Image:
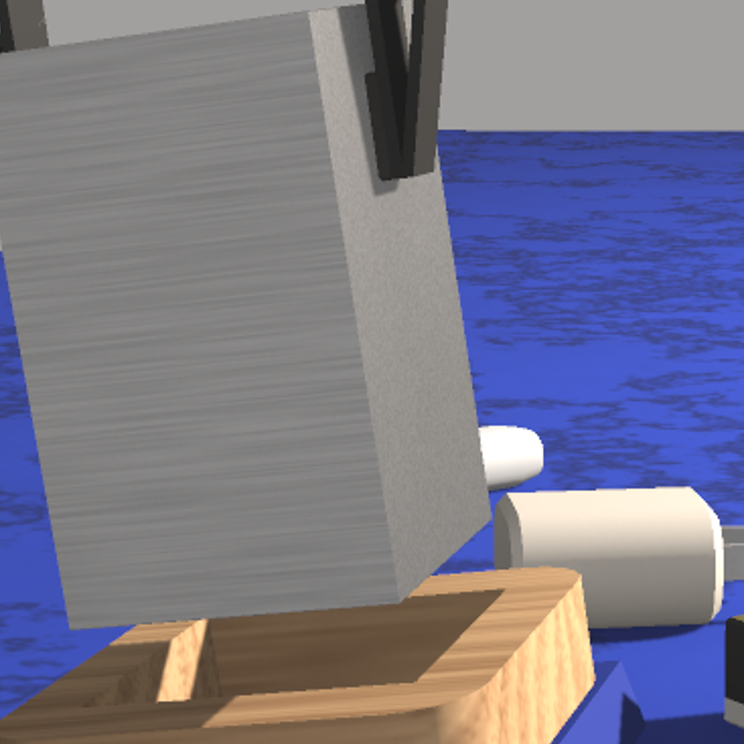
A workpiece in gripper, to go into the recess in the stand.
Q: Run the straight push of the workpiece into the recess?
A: Yes. It's lined up and straight, so push it straight in.
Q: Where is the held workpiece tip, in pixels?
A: (291, 572)
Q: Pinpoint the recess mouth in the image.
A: (303, 645)
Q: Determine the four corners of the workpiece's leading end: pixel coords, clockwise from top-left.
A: (69, 630), (198, 545), (492, 519), (400, 603)
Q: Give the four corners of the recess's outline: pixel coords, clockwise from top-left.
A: (79, 707), (208, 613), (507, 588), (415, 682)
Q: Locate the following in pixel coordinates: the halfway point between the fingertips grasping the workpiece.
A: (228, 198)
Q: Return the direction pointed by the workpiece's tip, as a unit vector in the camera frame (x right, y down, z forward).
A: [0.13, 0.98, 0.17]
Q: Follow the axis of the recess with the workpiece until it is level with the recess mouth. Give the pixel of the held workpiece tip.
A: (303, 645)
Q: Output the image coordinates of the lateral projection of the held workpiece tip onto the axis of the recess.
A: (291, 572)
